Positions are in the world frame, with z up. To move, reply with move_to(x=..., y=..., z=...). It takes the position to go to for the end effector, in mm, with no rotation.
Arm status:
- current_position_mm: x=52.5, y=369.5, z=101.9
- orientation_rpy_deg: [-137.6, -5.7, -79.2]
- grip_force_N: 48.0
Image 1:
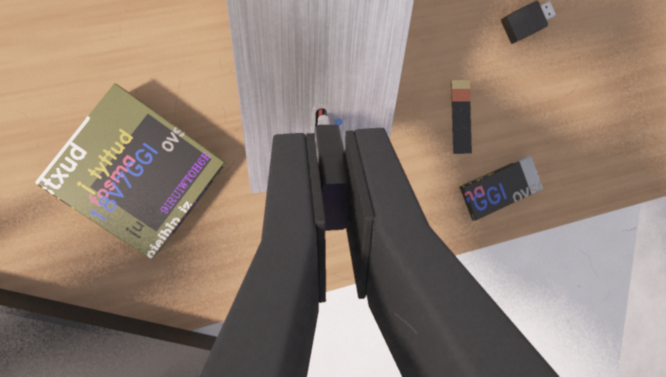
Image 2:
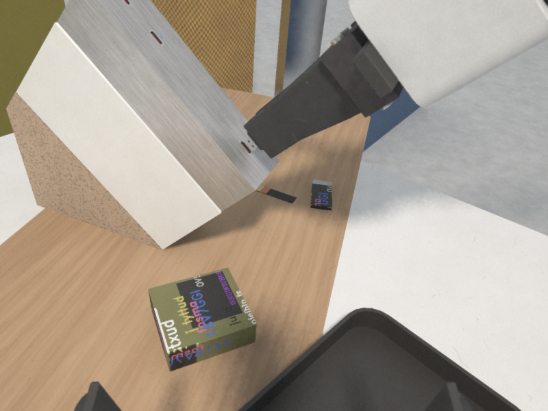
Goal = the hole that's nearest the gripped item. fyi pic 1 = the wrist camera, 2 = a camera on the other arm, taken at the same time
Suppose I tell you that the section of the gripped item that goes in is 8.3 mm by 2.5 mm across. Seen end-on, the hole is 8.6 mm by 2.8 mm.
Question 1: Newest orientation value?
[-137.6, -5.7, -79.2]
